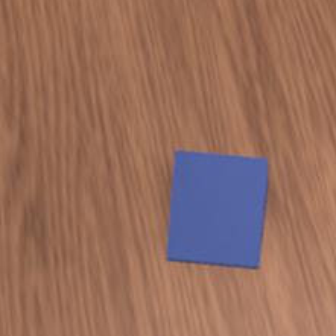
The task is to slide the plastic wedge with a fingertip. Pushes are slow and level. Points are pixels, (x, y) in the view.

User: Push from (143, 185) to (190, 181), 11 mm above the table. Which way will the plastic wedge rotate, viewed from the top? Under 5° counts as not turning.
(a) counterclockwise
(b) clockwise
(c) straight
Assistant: b
